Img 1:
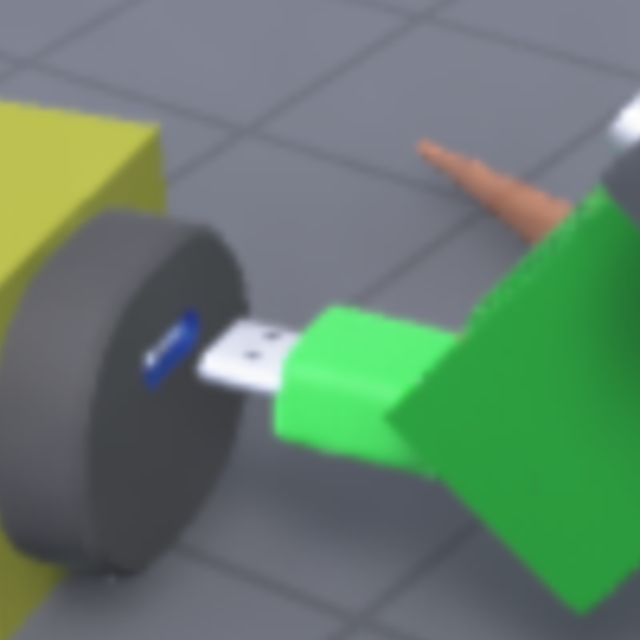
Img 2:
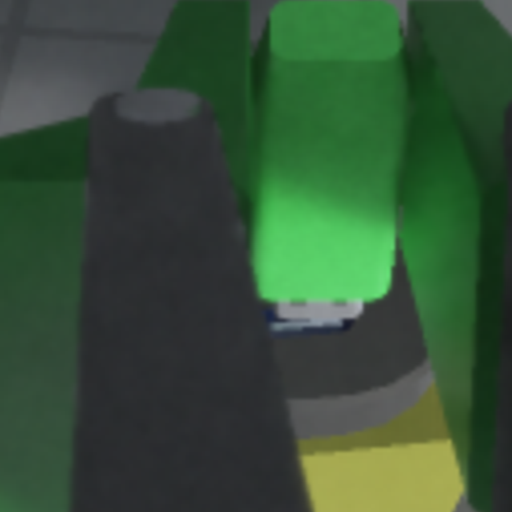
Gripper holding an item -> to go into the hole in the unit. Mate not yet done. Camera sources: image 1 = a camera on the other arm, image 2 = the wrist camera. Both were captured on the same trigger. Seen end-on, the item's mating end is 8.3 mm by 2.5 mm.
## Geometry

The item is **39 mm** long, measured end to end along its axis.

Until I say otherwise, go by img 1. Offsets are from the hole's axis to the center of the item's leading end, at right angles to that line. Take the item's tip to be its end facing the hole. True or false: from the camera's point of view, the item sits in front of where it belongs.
True
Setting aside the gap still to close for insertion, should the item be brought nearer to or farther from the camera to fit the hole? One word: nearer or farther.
farther
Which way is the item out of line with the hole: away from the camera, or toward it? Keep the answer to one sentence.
It is out of line toward the camera.
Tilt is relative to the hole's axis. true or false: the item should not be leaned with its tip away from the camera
false
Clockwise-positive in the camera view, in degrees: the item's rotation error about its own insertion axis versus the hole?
7°
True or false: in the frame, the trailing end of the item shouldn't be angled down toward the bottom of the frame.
True
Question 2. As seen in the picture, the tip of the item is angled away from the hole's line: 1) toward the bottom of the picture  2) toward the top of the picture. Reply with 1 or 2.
2
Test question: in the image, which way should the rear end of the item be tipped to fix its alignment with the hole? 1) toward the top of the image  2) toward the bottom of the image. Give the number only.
1
